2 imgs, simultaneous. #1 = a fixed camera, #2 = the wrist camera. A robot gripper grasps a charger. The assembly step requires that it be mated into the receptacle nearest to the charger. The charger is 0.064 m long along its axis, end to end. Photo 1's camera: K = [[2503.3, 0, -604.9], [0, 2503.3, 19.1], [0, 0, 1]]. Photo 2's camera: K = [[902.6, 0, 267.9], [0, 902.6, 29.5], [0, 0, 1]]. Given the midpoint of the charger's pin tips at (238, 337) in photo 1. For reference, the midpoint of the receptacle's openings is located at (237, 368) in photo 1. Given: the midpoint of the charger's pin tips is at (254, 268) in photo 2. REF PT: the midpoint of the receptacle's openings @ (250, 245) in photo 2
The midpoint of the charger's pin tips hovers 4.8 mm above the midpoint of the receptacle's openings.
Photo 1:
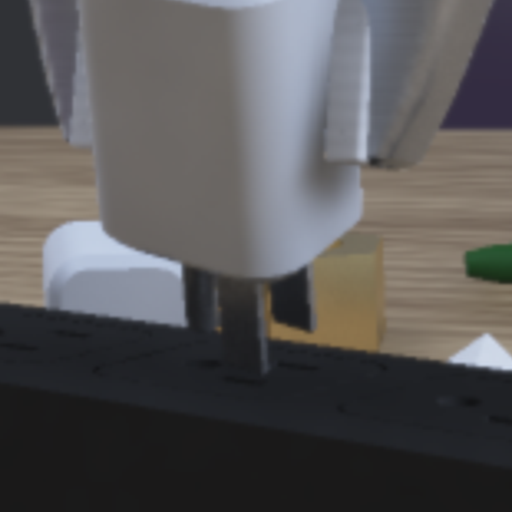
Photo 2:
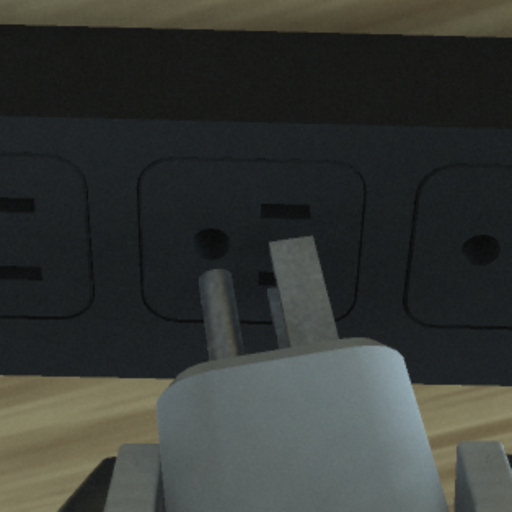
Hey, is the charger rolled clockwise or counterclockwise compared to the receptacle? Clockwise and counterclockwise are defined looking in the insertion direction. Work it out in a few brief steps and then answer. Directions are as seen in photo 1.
Across its tip, its midline runs from (189, 322) to (289, 353)
Matched to the receptacle, that would run from (190, 321) to (288, 354)
So it's rolled about 2° counterclockwise
=> counterclockwise
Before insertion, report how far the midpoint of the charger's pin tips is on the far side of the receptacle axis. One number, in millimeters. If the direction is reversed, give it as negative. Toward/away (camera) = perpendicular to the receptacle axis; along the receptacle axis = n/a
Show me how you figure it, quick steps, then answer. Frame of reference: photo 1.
Photo 1: tip at (238, 337), receptacle at (237, 368)
Photo 2: tip at (254, 268), receptacle at (250, 245)
Let g be the gap along the axis, d the offset away from photo 1's camera, and s the offset to the right in photo 1
s ≈ 0.3 mm
In photo 1 it looks 4.5 mm out along the axis: 0.98 g + 0.21 d = 4.5
In photo 2 it looks 3.3 mm out along the axis: 0.63 g - 0.63 d - 0.46 s = 3.3
Solving: g = 4.7 mm, d = -0.7 mm
=> -0.7
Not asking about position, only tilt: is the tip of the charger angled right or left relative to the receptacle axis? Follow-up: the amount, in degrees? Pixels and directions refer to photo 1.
right, 2 degrees
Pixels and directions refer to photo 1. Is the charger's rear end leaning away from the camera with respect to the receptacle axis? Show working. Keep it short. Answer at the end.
If it were straight, the charger would be seen about 79° from end-on
It's seen about 57° from end-on
Its rear end leans 79 - 57 = 22° toward the camera, so its tip points away from the camera
=> no
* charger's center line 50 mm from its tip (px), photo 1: (214, 29)
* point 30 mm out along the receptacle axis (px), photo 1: (229, 165)
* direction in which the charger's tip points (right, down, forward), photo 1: [0.20, 0.90, 0.39]
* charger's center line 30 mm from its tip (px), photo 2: (295, 482)
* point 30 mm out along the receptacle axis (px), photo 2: (245, 406)
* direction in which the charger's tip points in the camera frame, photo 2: [-0.18, -0.69, 0.70]
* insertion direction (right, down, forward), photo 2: [0.00, -0.43, 0.90]
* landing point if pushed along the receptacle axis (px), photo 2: (254, 247)
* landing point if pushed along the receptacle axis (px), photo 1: (240, 370)
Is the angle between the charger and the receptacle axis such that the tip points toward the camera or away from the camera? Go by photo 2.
toward
